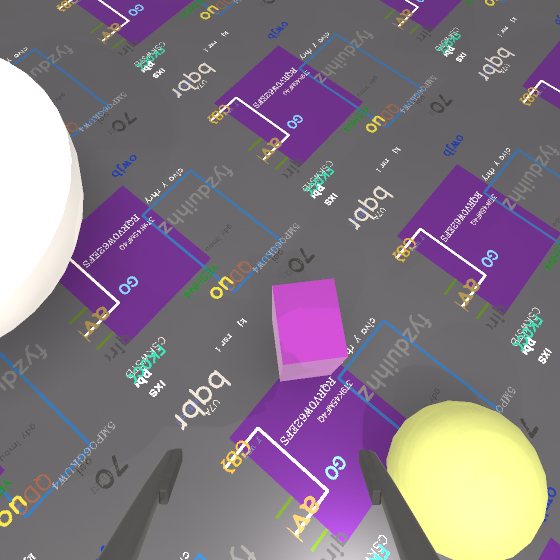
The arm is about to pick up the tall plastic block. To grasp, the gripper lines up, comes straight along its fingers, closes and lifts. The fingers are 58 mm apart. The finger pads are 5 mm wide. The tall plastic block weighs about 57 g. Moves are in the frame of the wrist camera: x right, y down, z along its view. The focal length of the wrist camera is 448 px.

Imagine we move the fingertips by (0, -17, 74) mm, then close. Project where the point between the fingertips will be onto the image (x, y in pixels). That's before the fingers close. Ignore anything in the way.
(274, 361)

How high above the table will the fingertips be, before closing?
33 mm

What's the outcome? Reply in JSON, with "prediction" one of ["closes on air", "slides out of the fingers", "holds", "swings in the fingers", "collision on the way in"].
{"prediction": "collision on the way in"}

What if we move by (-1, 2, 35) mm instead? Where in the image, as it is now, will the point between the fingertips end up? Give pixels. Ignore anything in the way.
(269, 424)

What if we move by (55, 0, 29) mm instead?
(413, 426)

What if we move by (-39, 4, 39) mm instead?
(178, 427)

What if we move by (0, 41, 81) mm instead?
(274, 473)

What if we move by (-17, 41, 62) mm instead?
(238, 489)

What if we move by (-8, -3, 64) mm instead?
(255, 394)

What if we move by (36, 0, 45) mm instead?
(357, 414)

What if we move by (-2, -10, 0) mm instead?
(264, 424)
